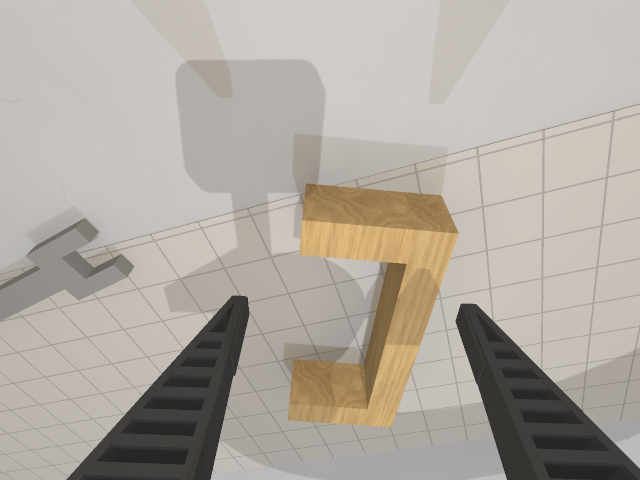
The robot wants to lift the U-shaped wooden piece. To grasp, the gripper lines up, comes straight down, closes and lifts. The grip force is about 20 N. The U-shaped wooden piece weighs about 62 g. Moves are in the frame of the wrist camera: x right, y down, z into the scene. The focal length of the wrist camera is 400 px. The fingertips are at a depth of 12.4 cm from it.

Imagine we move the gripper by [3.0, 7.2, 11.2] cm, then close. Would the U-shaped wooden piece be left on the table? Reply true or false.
true

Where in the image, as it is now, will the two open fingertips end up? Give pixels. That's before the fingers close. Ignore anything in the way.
[333, 395] and [443, 399]

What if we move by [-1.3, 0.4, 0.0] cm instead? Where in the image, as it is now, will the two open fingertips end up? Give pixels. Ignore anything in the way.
[206, 317] and [415, 324]

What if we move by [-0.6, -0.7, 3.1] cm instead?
[248, 274] and [415, 280]

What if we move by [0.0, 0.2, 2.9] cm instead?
[262, 298] and [431, 304]
